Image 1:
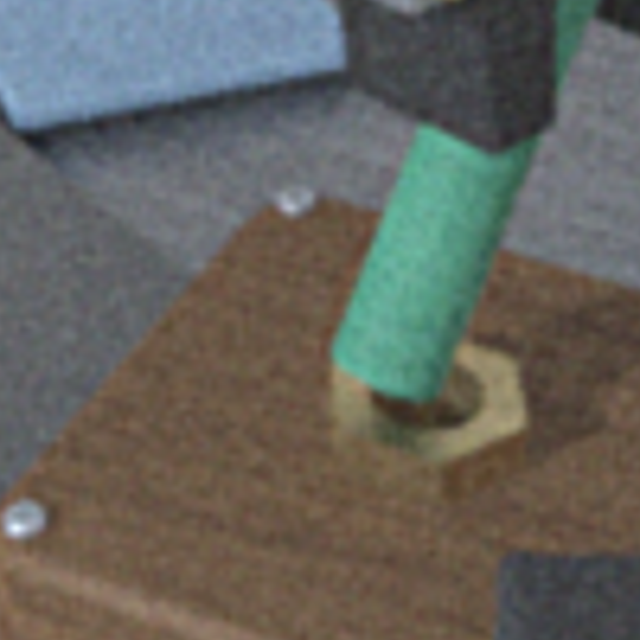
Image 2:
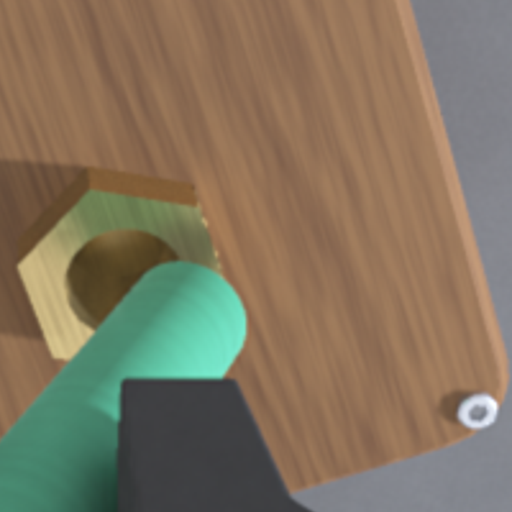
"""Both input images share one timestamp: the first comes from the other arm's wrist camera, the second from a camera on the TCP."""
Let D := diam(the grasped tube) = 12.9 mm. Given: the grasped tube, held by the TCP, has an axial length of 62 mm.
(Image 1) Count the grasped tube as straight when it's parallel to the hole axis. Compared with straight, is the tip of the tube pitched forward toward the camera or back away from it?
The tip is pitched forward toward the camera.

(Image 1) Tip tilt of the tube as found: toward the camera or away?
As found, the tip is tilted 18° toward the camera.

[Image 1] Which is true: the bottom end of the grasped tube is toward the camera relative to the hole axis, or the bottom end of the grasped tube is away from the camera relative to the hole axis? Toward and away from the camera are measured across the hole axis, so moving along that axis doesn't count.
toward

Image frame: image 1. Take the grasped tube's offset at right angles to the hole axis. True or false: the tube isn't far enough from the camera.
True

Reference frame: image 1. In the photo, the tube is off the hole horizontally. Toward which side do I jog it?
The right side

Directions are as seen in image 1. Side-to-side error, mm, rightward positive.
-4.8 mm

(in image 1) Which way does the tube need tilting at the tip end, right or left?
Right

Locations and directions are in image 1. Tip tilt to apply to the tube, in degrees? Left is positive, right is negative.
-17°

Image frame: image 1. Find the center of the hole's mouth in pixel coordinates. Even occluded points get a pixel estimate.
[428, 394]

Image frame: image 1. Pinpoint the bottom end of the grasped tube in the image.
[386, 371]

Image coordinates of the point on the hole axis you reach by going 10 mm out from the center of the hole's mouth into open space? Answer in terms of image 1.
[432, 323]

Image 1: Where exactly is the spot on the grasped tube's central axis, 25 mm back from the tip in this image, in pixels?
[466, 168]

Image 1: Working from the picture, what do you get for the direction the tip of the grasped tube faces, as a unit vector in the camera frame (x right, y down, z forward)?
[-0.34, 0.91, 0.24]

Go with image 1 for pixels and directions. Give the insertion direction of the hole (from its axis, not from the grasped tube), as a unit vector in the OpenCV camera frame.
[-0.03, 0.85, 0.52]

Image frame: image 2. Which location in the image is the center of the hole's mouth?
[124, 283]

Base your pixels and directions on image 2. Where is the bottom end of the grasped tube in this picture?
[187, 317]

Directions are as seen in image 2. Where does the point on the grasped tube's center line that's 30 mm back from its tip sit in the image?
[83, 454]

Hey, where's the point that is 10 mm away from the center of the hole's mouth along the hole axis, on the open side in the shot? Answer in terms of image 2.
[131, 327]

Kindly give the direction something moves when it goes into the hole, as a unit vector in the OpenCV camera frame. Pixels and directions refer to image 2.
[-0.01, -0.34, 0.94]

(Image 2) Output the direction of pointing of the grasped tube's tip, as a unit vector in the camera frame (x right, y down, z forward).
[0.40, -0.29, 0.87]

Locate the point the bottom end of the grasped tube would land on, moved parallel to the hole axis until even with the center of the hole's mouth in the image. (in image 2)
[181, 291]

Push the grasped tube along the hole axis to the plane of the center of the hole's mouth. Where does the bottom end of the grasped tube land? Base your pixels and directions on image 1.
[383, 414]

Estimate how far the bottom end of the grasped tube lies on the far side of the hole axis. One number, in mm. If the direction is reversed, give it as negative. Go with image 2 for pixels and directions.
2.2

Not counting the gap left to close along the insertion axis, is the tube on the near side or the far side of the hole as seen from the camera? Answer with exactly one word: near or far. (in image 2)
far

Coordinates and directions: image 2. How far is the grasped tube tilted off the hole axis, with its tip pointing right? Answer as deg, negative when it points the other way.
24

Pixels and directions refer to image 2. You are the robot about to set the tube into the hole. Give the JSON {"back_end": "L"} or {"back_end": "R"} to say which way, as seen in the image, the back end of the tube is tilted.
{"back_end": "L"}
